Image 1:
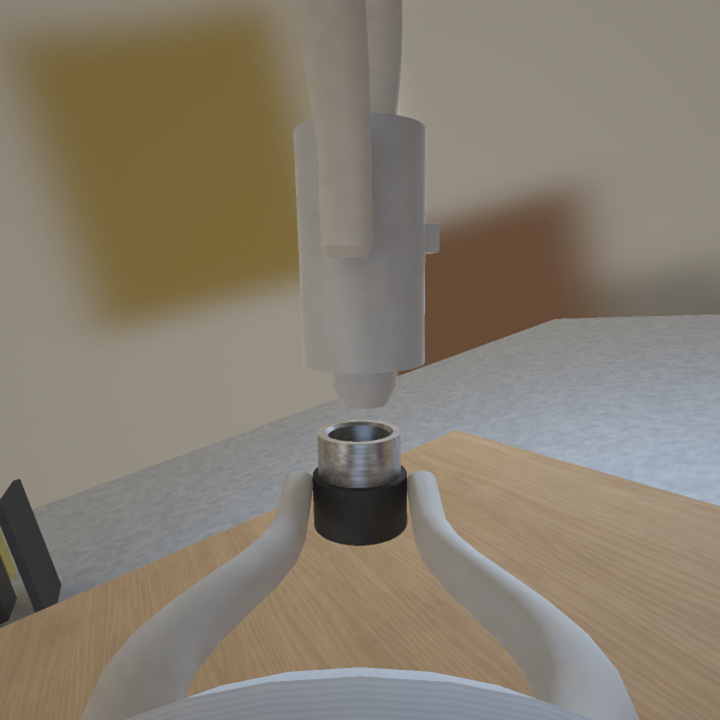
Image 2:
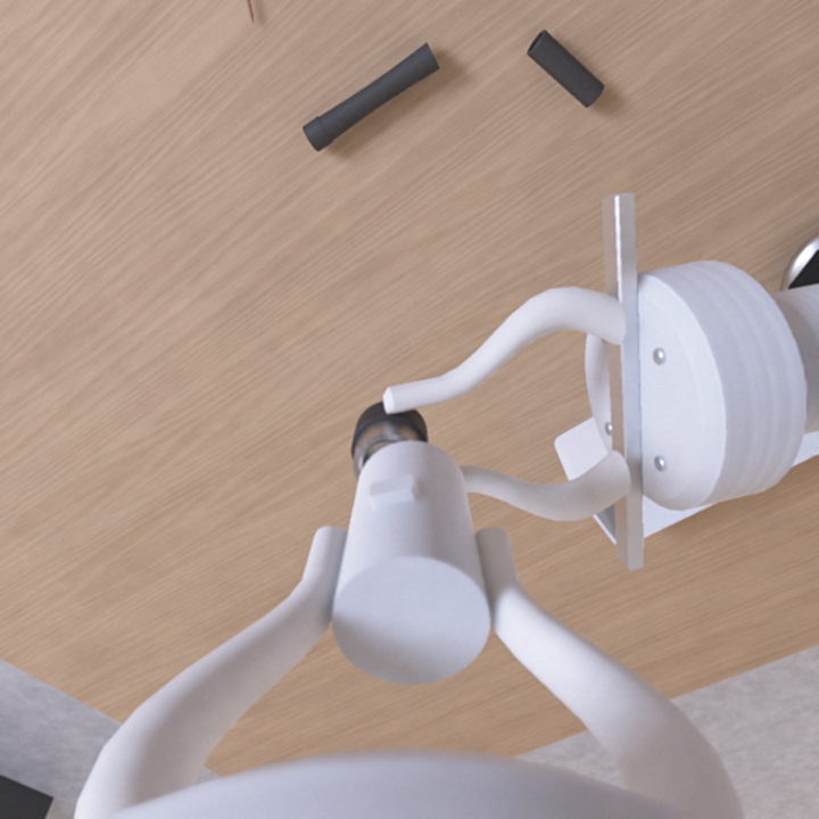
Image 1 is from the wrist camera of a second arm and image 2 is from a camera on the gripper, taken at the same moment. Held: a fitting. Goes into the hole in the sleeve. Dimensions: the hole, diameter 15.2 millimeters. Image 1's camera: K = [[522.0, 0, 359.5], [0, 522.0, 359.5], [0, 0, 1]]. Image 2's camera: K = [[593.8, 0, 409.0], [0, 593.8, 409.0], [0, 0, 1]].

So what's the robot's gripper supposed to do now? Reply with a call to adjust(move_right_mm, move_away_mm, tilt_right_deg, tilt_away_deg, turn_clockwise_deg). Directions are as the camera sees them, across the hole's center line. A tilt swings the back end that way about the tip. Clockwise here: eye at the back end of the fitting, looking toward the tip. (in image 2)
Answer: adjust(-6.5, 2.9, 0, 0, 0)
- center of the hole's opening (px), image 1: [358, 431]
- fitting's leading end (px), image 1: [364, 403]
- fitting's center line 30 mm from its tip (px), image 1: [362, 270]
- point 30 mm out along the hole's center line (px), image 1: [356, 308]
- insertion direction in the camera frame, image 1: [0.02, 0.99, 0.16]
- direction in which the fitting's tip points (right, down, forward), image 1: [0.02, 0.99, 0.16]
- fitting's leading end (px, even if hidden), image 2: [411, 472]
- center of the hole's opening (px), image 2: [388, 467]
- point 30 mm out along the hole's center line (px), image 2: [383, 523]
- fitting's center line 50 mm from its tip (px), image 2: [410, 591]
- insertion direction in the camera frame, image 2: [0.01, -0.35, 0.94]
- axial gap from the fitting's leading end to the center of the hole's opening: 8.7 mm
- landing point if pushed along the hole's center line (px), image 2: [411, 459]
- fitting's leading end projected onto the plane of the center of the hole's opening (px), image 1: [365, 439]
